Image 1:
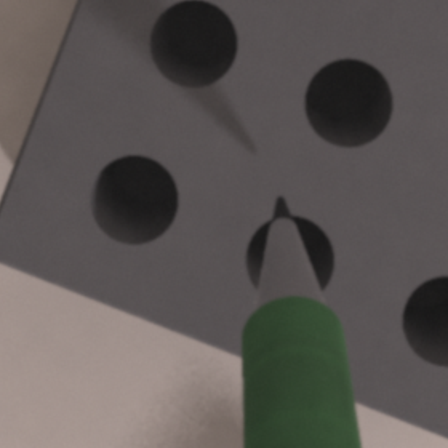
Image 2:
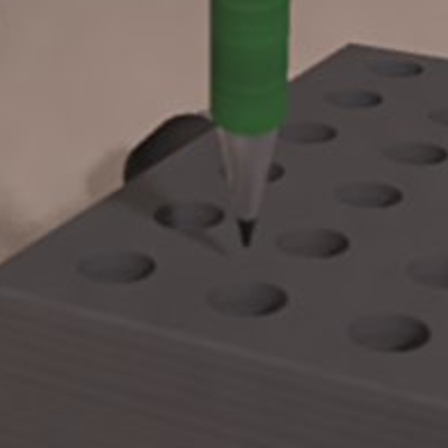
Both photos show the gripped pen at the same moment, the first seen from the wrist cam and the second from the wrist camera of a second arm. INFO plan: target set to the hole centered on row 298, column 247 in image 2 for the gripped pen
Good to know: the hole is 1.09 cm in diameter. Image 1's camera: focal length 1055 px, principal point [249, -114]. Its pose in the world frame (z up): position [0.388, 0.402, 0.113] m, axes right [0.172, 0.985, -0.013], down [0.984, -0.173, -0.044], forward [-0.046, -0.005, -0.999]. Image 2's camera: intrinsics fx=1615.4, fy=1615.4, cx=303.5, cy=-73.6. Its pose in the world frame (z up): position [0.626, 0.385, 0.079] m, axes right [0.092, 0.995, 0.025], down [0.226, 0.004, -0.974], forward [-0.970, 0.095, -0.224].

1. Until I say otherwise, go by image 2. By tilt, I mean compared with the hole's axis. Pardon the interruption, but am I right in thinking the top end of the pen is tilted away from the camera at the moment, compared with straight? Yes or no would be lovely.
No
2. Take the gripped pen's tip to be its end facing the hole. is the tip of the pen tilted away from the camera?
yes
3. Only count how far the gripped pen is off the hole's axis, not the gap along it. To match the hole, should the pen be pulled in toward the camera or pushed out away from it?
Pulled in
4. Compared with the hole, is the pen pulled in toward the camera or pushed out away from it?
Pushed out
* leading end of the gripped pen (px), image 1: [280, 199]
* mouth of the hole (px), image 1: [290, 260]
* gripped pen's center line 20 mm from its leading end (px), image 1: [290, 314]
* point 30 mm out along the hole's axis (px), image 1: [298, 359]
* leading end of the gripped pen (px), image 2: [246, 244]
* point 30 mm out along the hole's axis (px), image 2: [251, 83]
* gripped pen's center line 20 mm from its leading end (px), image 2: [248, 132]
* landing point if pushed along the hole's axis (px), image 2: [245, 270]
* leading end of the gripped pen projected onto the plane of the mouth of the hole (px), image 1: [279, 191]
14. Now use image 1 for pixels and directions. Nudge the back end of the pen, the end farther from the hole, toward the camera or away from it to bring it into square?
Toward the camera
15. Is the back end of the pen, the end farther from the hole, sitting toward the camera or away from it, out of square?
Away from it
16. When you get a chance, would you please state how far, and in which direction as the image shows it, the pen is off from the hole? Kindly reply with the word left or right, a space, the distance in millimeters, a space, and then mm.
left 1 mm
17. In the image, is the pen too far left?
Yes
